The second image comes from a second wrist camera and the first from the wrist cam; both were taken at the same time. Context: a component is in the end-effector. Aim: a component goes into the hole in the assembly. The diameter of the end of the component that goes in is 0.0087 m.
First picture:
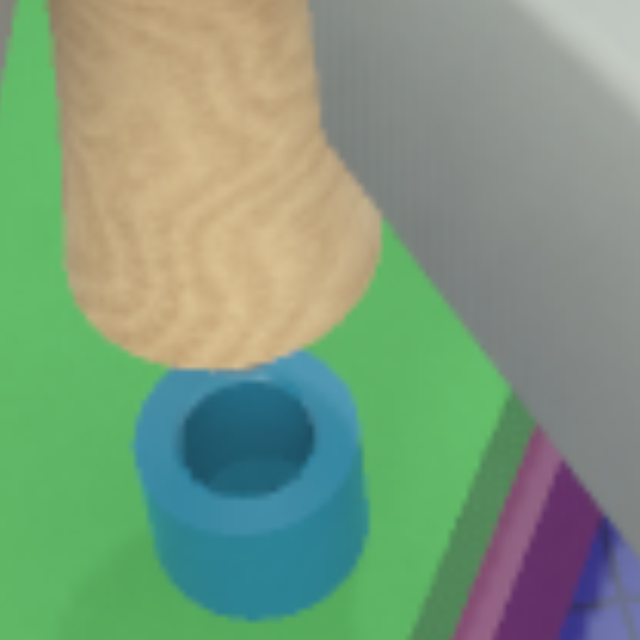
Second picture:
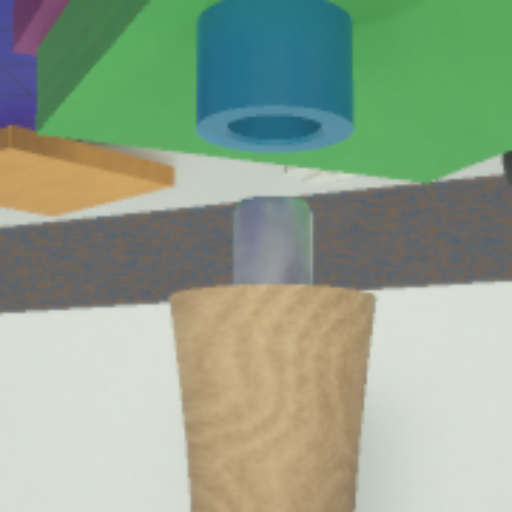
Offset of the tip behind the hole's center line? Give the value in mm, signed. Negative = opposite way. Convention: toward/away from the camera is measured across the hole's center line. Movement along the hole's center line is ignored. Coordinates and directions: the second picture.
4.1
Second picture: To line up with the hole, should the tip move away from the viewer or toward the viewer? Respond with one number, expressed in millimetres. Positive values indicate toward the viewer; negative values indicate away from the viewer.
4.1
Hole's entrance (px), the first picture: (246, 433)
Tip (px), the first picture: (238, 331)
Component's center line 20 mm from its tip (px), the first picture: (207, 148)
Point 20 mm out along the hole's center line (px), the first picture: (217, 263)
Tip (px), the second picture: (272, 203)
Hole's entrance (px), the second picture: (274, 130)
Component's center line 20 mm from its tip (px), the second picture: (272, 385)
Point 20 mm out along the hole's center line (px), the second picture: (274, 317)
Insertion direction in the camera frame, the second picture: [0.00, -1.00, 0.10]
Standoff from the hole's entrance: 6.9 mm
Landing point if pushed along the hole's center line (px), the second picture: (272, 141)
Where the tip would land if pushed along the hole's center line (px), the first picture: (247, 387)
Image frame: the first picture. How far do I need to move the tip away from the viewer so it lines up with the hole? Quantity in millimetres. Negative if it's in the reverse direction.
-4.1
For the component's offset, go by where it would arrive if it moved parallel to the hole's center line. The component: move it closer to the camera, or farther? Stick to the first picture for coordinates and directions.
Closer
